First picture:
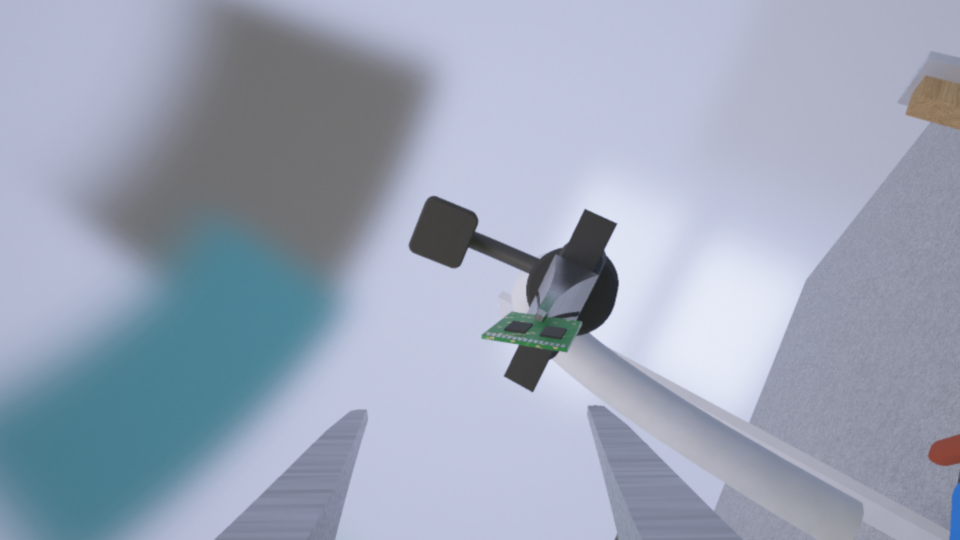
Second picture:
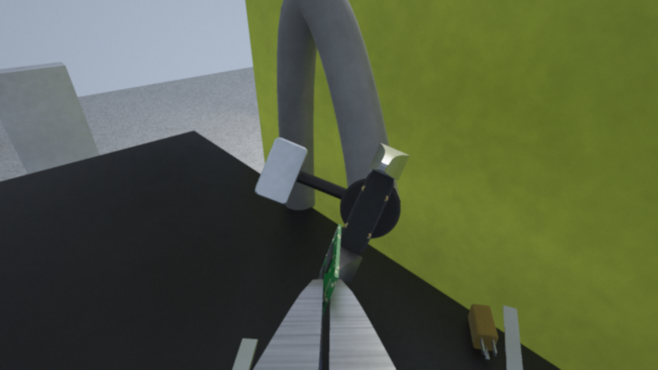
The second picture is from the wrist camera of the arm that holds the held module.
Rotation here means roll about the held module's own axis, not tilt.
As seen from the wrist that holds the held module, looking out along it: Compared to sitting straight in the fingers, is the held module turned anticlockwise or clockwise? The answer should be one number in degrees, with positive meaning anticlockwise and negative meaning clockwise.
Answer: -20
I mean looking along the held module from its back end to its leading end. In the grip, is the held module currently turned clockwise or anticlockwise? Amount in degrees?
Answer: clockwise, 20°
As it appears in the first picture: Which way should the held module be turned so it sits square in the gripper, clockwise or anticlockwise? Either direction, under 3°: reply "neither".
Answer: clockwise
